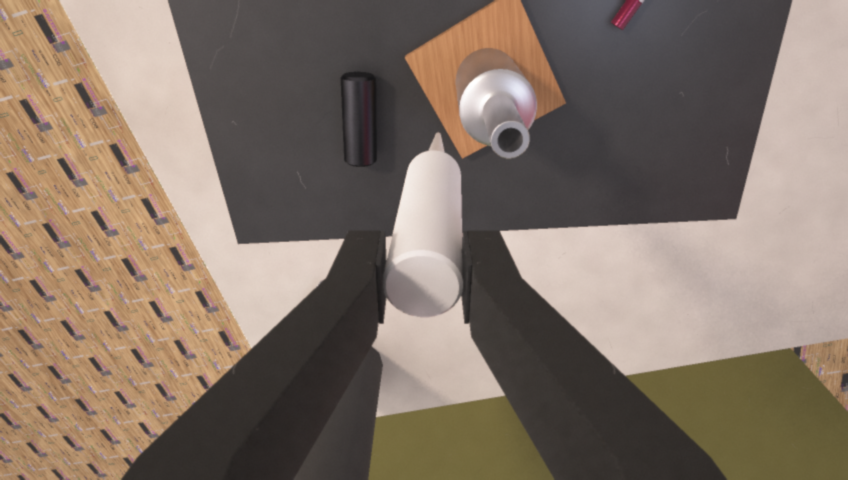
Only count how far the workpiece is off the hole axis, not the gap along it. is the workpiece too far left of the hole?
yes

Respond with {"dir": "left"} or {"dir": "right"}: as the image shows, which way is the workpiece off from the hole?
{"dir": "left"}

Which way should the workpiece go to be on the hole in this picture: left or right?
right

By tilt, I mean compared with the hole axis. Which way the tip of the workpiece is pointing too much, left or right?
It points too much to the right.

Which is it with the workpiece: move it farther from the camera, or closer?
Move it farther from the camera, 10.2 mm.

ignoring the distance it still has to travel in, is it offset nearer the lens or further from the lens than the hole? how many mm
nearer the lens, 10.2 mm

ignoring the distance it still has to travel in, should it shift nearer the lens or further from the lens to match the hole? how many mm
further from the lens, 10.2 mm
